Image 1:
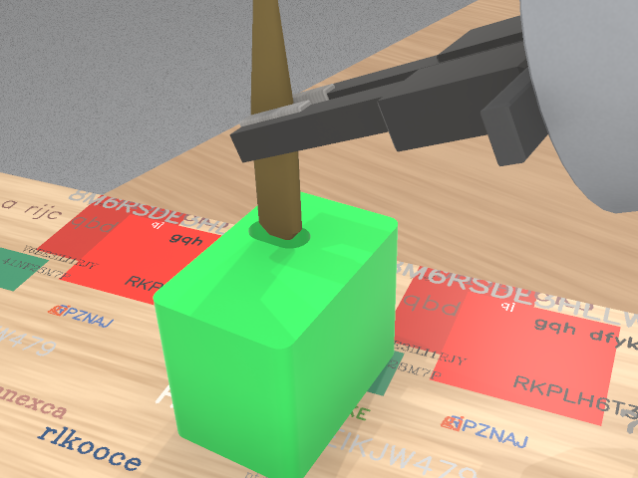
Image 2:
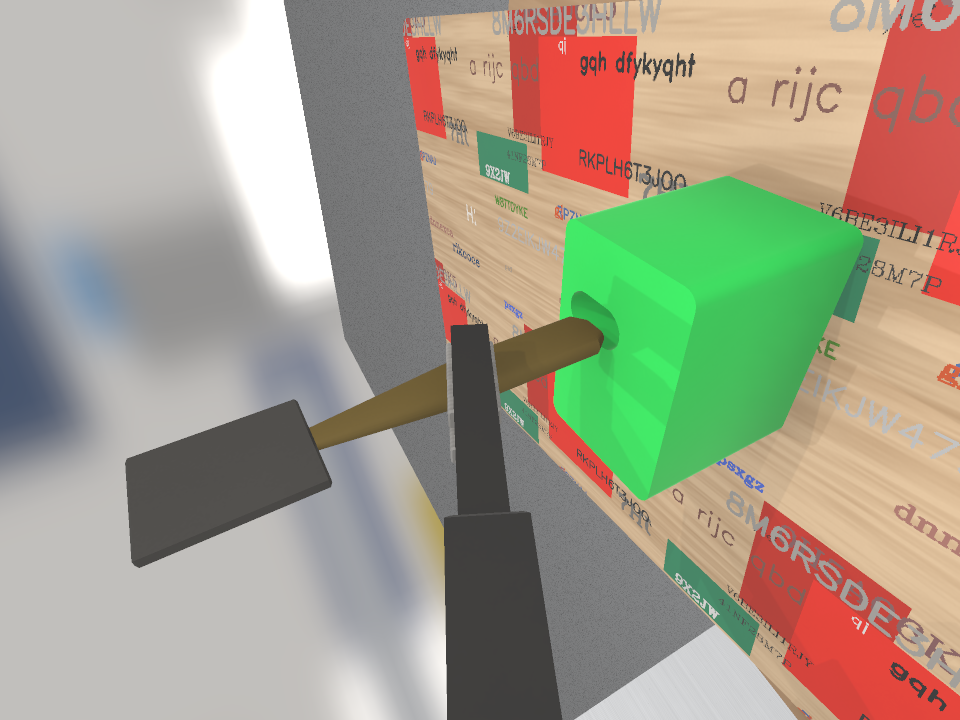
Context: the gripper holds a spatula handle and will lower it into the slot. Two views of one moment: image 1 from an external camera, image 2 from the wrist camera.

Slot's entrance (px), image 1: (279,233)
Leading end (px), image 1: (281,234)
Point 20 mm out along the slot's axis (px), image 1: (275,182)
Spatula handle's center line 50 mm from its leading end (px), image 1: (272,98)
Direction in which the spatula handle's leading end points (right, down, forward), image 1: [0.03, 0.82, 0.58]
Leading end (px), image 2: (593,330)
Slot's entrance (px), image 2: (593,320)
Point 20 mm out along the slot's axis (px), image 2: (536,341)
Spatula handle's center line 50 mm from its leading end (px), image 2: (439,390)
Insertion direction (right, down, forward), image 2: [0.88, -0.32, 0.36]
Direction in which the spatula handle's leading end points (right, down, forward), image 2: [0.87, -0.33, 0.36]
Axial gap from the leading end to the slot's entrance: 1.4 mm
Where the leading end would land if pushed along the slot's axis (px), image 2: (597,329)
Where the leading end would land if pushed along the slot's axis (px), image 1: (281,238)
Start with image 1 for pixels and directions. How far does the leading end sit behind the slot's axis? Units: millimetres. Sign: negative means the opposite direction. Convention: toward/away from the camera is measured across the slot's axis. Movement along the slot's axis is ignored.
-2.9
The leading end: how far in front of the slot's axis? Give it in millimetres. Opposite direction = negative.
2.9
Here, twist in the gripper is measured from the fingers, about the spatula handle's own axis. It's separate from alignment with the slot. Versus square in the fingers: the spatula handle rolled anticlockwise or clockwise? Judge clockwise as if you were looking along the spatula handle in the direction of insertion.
Anticlockwise
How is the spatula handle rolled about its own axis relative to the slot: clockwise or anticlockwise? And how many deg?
0.0 deg
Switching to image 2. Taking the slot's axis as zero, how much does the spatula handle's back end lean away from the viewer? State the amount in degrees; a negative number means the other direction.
0.0
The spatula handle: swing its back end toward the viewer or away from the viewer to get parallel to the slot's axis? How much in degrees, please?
0.0 deg
